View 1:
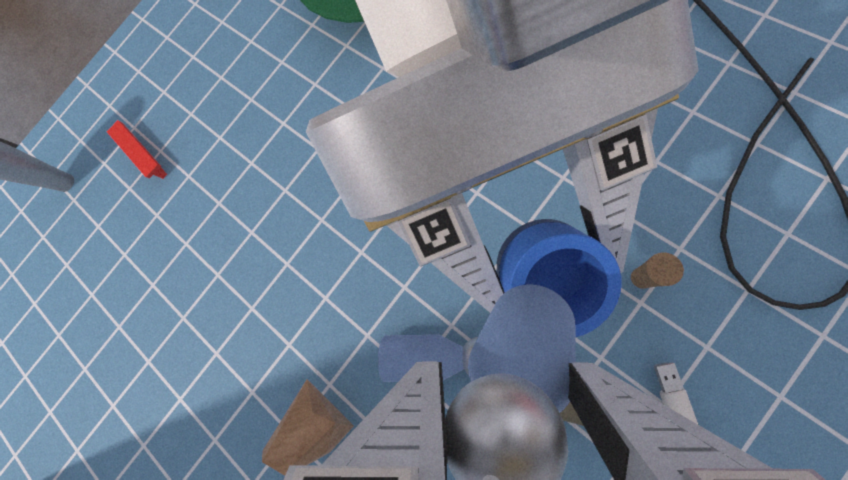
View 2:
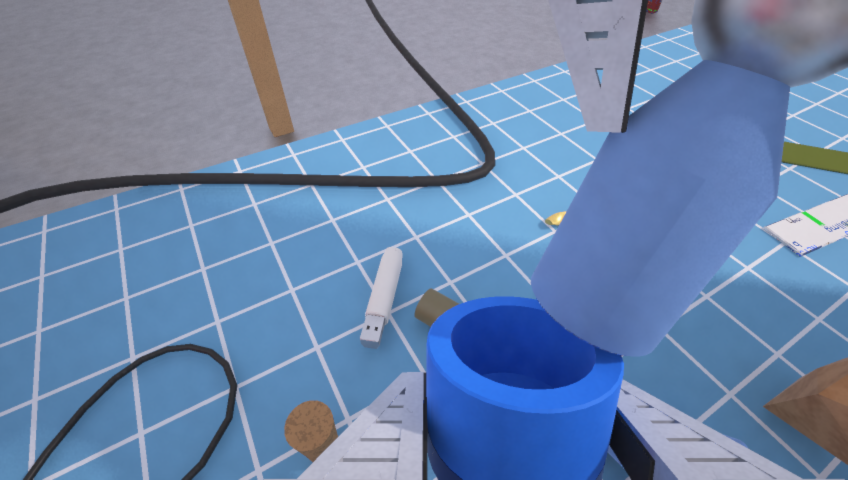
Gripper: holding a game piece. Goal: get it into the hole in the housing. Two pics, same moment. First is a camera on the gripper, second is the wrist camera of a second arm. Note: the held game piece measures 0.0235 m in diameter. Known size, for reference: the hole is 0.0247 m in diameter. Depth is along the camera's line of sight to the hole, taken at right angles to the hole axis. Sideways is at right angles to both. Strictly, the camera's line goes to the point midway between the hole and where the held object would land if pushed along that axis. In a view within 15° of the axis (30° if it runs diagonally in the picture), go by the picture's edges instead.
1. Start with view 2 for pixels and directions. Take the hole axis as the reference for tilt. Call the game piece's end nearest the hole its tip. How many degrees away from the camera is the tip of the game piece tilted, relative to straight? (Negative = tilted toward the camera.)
2°

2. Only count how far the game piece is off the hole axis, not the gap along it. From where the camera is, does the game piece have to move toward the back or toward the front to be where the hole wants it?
front

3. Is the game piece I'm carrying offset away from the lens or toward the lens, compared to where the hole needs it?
It's offset away from the lens.

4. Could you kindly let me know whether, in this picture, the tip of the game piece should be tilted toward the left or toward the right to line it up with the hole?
The tip should be tilted toward the right.

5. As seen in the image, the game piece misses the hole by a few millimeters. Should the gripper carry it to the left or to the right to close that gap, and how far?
To the left, 10.9 mm
